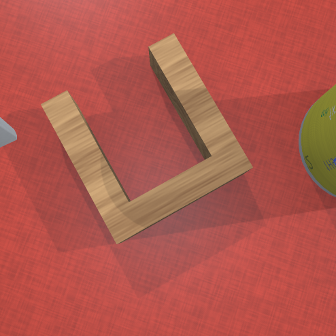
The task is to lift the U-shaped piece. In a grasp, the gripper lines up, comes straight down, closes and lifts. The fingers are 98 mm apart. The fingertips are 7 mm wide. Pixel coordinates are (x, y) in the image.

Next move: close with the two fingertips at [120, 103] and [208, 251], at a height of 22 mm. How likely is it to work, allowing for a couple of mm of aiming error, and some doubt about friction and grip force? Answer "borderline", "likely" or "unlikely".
likely
